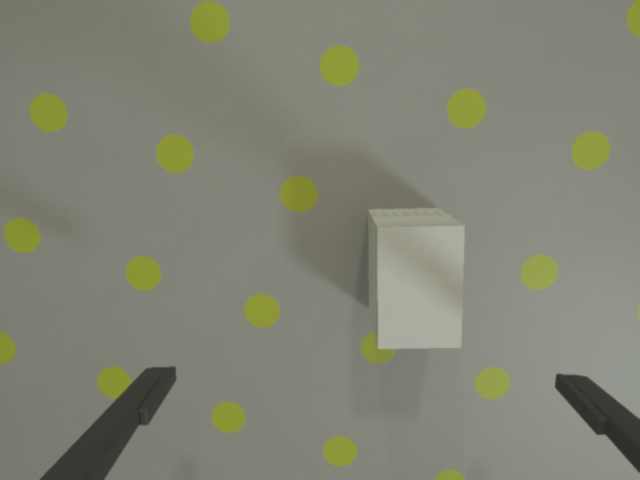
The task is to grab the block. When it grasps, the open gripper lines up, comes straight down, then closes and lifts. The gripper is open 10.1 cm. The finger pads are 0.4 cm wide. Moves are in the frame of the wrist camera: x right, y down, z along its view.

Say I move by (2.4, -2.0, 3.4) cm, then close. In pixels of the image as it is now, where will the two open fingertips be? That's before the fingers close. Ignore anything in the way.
(275, 286) and (580, 290)

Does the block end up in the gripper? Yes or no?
Yes
